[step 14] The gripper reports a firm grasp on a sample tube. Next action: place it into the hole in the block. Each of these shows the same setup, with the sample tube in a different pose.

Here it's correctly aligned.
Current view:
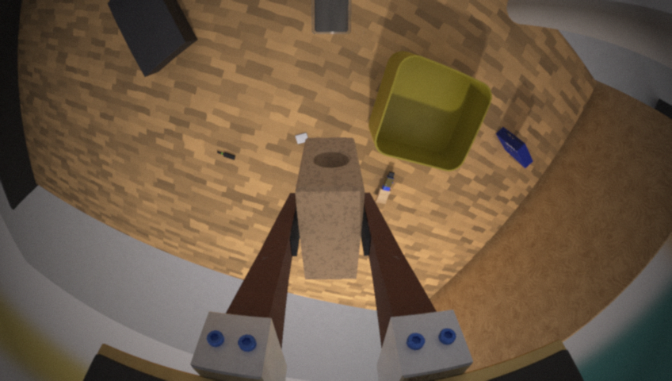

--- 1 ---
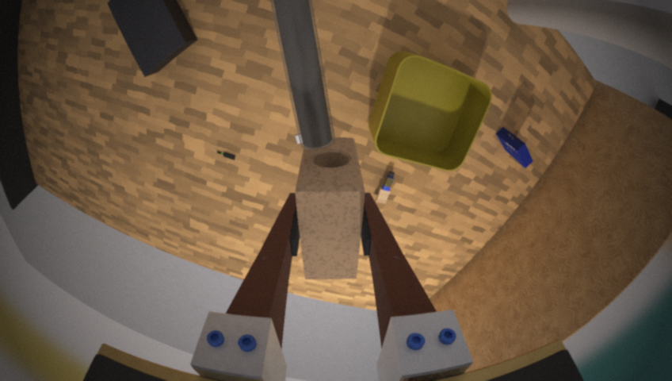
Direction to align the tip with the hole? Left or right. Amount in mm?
5.9 mm right
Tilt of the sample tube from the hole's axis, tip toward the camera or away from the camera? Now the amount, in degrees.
1° toward
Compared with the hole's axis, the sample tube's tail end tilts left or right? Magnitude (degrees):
9° left
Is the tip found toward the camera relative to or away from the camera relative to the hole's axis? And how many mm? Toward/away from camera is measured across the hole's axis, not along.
3.2 mm toward
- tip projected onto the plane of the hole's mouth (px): [318, 161]
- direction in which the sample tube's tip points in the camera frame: [0.15, 0.83, 0.54]
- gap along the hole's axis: 8.9 mm

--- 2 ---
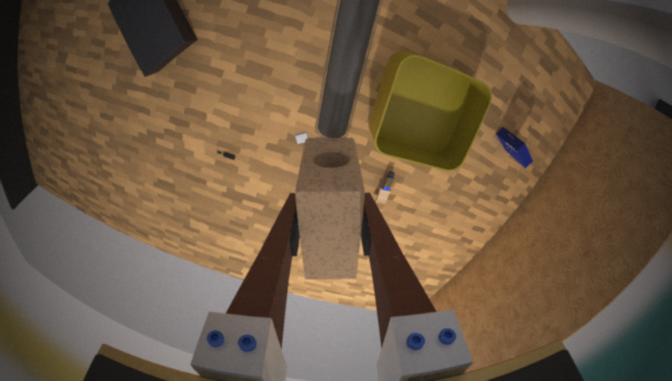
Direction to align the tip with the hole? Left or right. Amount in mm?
0.1 mm left
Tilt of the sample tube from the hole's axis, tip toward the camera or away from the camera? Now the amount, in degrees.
14° away
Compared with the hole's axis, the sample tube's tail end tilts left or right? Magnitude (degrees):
9° right
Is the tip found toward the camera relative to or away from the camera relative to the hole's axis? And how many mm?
2.2 mm away
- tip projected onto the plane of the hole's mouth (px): [331, 155]
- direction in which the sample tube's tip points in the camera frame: [-0.17, 0.66, 0.73]
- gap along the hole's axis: 12.4 mm

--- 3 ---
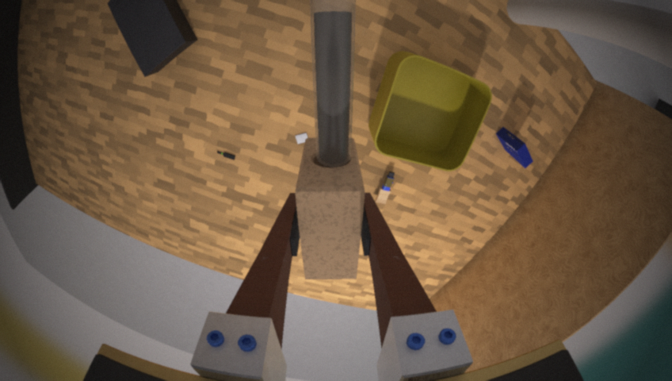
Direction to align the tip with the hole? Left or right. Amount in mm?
1.2 mm left
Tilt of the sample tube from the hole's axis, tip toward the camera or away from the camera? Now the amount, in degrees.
9° away
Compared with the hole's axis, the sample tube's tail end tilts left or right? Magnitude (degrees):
1° left
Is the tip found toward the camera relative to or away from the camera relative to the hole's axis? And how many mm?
2.6 mm toward
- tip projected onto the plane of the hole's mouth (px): [333, 160]
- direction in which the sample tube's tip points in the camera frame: [0.00, 0.73, 0.68]
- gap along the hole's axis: 1.3 mm

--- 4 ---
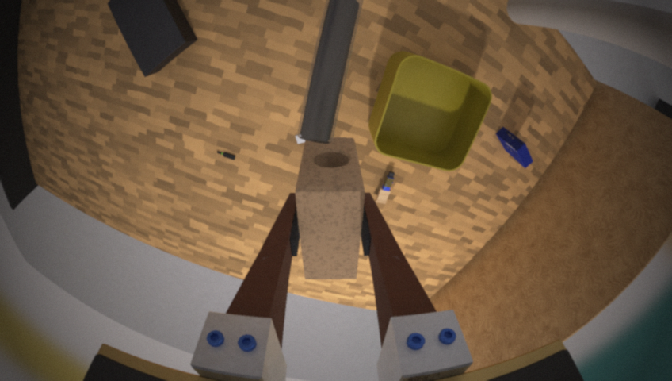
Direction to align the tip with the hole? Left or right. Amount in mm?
7.5 mm right
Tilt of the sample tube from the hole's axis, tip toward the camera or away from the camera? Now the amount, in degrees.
16° toward
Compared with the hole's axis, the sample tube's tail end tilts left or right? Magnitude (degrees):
12° right
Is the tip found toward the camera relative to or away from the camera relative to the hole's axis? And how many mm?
5.1 mm toward
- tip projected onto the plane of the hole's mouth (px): [315, 163]
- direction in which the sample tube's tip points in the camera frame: [-0.20, 0.94, 0.28]
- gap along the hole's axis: 11.6 mm

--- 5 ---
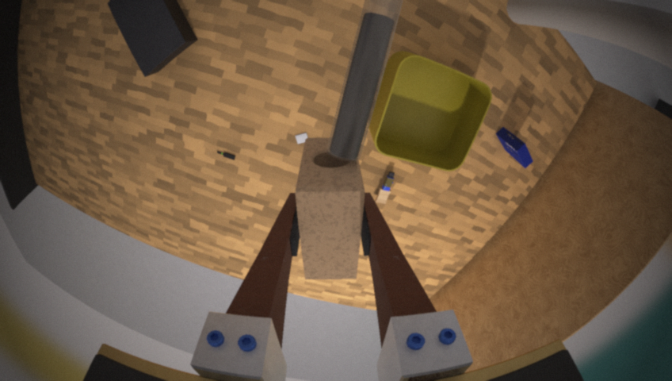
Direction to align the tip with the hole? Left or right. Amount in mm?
5.5 mm left
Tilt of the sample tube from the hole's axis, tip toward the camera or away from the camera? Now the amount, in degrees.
10° toward
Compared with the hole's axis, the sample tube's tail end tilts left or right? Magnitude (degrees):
13° right
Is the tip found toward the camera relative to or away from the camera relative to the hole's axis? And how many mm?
3.6 mm toward
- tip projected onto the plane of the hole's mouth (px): [342, 161]
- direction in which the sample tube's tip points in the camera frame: [-0.24, 0.89, 0.39]
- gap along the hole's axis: 3.0 mm

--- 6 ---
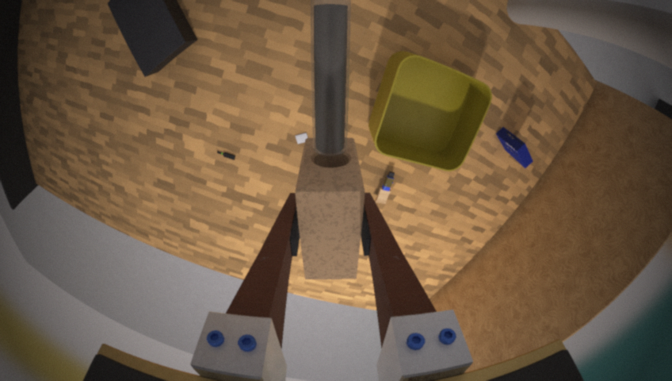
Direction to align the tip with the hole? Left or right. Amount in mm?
0.5 mm right
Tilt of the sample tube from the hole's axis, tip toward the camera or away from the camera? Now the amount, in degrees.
0°
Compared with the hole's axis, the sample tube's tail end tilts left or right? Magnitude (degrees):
0°
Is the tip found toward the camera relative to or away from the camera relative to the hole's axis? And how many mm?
0.0 mm
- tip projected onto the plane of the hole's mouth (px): [330, 157]
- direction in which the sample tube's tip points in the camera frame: [-0.01, 0.83, 0.56]
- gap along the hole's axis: 4.4 mm

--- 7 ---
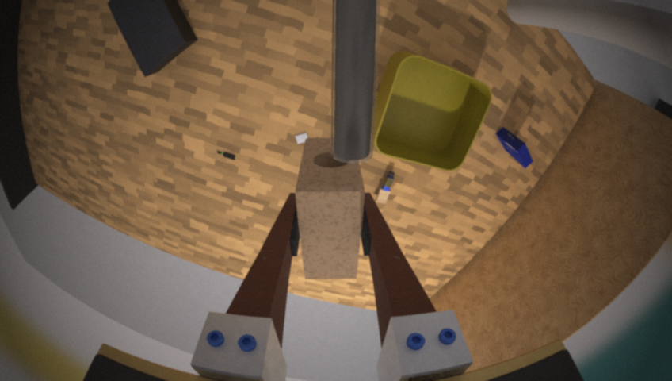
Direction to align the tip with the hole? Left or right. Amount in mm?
8.7 mm left
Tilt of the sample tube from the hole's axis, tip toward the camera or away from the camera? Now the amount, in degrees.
5° toward
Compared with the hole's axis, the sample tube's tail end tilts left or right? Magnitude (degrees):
0°
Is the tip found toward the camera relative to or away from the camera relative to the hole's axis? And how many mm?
22.6 mm toward
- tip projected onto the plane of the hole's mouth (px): [350, 184]
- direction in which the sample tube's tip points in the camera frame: [-0.01, 0.88, 0.47]
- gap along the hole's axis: 12.6 mm
